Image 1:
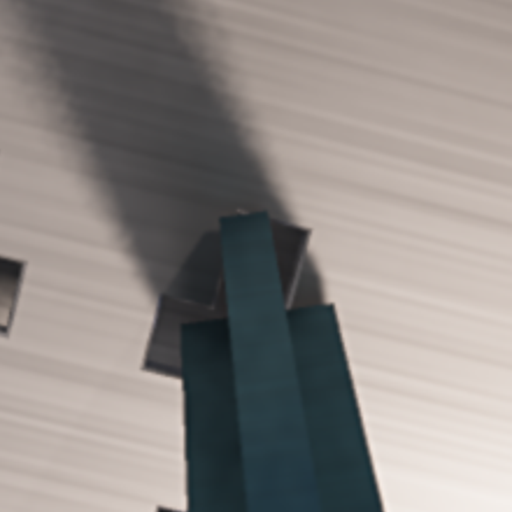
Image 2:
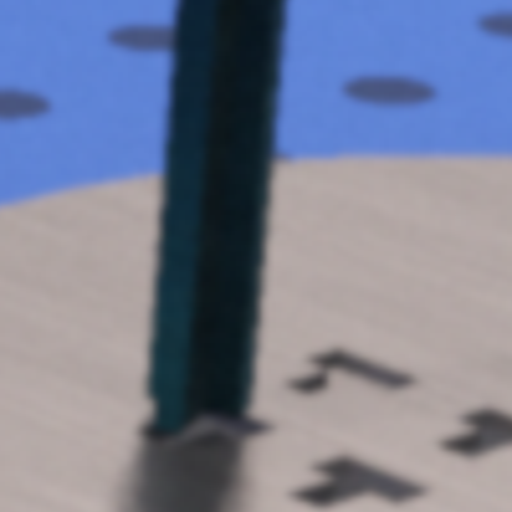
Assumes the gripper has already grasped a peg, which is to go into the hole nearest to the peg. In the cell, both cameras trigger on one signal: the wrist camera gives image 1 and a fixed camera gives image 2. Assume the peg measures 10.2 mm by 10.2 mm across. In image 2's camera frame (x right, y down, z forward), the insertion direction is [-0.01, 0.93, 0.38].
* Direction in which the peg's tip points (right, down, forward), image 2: [-0.04, 0.91, 0.41]
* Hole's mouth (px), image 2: [193, 424]
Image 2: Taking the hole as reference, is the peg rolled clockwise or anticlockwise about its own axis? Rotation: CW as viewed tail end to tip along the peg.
Anticlockwise
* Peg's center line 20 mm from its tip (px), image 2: [201, 231]
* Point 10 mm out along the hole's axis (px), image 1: [263, 348]
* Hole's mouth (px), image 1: [251, 306]
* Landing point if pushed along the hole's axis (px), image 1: [252, 283]
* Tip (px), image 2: [185, 418]
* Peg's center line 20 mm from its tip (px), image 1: [265, 372]
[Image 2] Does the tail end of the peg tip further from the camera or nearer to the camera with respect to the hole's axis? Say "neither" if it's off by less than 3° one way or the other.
neither
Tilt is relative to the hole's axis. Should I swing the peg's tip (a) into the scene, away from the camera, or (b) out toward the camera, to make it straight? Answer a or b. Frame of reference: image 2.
b
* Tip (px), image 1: [253, 288]
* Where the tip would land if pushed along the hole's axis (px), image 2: [185, 428]
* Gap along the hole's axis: 1.2 mm
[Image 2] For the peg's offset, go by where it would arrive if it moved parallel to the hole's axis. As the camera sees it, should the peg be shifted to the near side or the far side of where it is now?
the far side
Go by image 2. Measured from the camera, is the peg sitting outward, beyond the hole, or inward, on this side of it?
Inward
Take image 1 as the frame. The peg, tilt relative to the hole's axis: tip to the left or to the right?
Right
